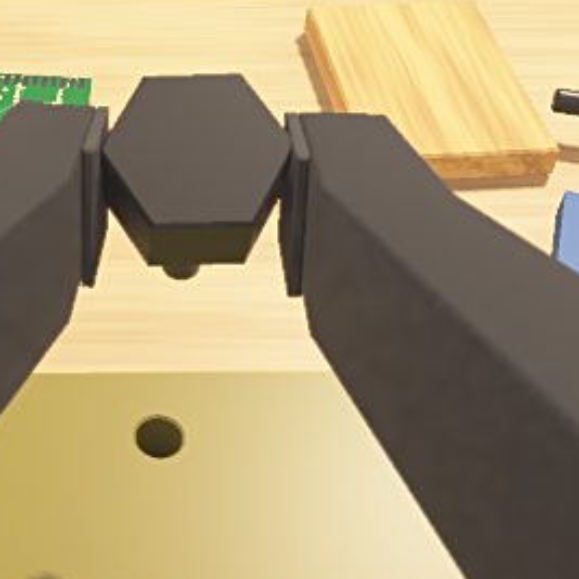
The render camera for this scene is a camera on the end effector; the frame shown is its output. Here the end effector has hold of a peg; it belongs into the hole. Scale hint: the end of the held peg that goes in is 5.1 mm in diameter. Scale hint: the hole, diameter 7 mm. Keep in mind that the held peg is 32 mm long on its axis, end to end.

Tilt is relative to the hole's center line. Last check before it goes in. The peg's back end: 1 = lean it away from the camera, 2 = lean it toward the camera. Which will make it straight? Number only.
1
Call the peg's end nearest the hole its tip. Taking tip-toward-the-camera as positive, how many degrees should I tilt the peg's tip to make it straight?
21 degrees
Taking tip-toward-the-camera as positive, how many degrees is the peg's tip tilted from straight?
-21 degrees
